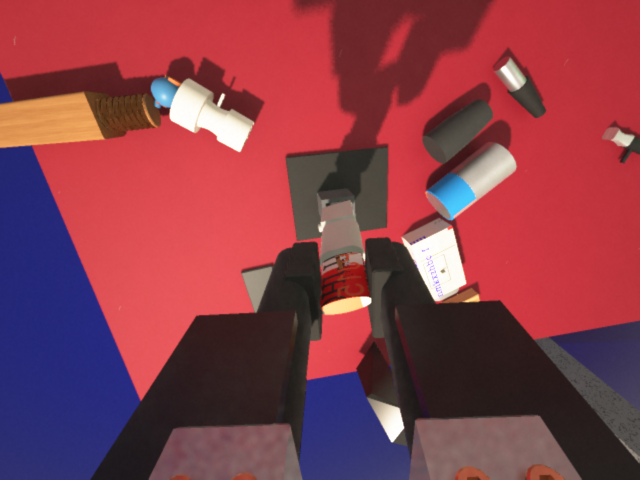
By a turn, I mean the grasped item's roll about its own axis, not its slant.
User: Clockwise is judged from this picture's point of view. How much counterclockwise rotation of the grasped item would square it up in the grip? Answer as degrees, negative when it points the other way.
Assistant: -13
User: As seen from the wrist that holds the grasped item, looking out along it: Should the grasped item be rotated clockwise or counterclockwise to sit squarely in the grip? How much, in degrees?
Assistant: clockwise, 13 degrees
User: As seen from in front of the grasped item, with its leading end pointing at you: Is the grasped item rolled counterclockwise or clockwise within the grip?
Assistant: clockwise
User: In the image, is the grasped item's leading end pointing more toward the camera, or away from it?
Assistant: away
